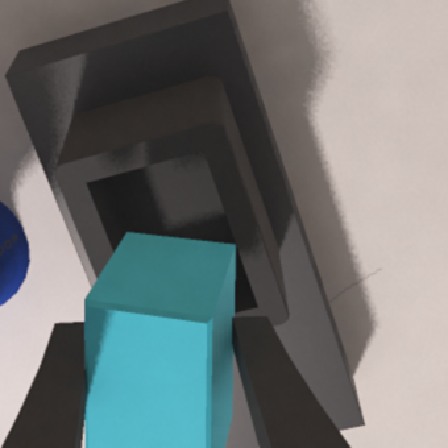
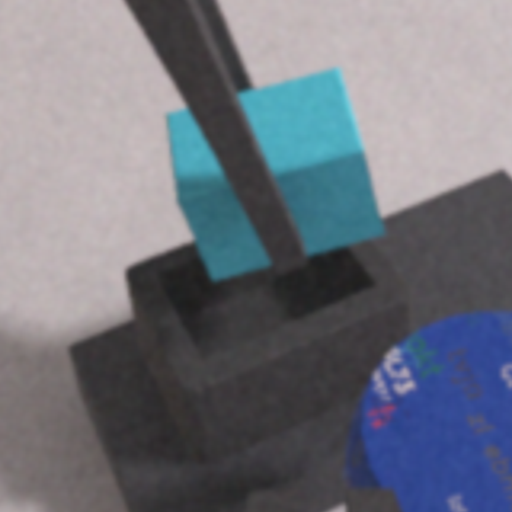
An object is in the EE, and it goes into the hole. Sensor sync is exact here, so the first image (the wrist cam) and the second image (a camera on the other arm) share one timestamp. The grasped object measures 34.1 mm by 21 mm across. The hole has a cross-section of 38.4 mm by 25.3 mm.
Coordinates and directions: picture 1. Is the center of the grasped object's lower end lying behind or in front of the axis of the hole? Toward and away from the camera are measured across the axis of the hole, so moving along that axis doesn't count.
behind
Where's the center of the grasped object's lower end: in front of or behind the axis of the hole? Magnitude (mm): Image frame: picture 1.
behind, 6.4 mm
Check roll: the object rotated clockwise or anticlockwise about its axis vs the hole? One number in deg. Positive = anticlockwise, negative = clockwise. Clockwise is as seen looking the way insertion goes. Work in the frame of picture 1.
-18
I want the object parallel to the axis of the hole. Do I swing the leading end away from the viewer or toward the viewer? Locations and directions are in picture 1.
toward
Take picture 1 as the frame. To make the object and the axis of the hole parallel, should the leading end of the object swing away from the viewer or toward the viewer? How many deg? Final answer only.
toward, 9°
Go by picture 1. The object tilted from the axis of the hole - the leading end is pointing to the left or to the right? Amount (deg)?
right, 11°
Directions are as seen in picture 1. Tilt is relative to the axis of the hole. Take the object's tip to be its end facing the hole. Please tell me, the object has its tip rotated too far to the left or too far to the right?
Too far to the right.
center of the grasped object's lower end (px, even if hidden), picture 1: (180, 321)
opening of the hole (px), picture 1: (173, 246)
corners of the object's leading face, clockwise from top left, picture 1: (131, 234), (231, 246), (229, 408), (131, 391)
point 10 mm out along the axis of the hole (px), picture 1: (172, 276)
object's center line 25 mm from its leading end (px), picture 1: (149, 400)
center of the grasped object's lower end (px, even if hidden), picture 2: (290, 215)
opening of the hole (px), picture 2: (264, 279)
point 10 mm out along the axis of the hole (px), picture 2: (260, 244)
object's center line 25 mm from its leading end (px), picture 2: (263, 138)
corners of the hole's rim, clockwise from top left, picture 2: (155, 274), (319, 209), (377, 285), (202, 360)
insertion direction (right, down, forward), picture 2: [0.07, 0.83, 0.55]
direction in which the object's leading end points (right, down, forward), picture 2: [0.20, 0.69, 0.70]
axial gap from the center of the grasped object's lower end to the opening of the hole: 14.8 mm
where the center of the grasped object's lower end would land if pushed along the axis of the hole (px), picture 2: (294, 268)
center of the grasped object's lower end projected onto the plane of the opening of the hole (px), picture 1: (181, 272)
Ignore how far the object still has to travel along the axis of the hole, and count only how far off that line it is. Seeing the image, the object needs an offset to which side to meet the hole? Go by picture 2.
The left
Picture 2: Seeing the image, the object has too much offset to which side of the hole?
The right
